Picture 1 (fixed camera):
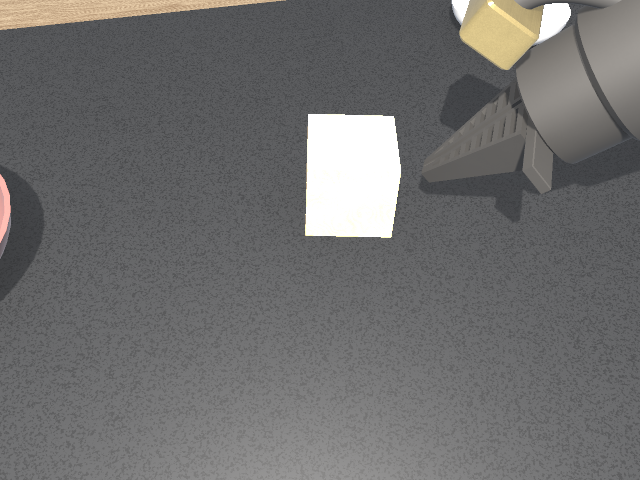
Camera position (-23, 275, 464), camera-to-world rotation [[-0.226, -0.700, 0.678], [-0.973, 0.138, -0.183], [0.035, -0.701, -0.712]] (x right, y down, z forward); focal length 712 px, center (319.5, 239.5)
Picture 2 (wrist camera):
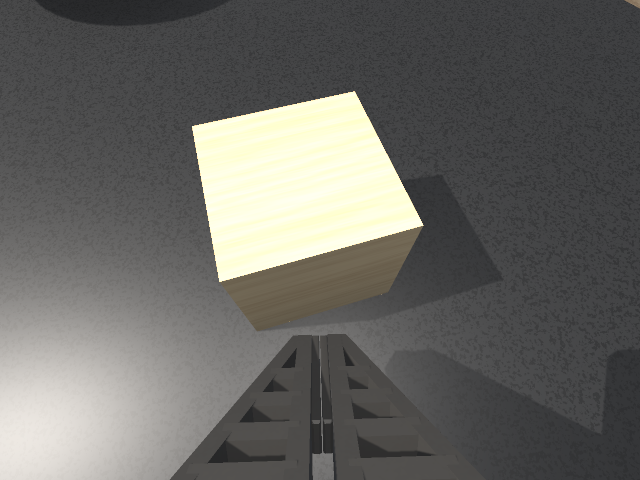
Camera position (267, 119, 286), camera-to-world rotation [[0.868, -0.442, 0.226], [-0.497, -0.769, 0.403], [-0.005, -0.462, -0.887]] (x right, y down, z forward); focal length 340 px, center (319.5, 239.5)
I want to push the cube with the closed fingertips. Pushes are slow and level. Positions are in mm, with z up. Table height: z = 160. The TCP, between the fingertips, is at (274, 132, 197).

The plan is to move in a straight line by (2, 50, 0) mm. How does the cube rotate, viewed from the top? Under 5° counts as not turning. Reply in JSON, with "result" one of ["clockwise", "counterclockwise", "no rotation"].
{"result": "clockwise"}

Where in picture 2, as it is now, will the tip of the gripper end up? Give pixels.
(244, 202)

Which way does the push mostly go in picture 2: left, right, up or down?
up

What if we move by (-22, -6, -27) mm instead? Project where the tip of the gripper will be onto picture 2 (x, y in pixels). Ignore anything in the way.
(268, 419)

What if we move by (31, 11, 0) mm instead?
(395, 257)

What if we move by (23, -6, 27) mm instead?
(438, 292)

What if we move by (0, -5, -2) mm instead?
(329, 365)

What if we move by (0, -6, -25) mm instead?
(330, 380)

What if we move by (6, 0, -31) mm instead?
(335, 354)
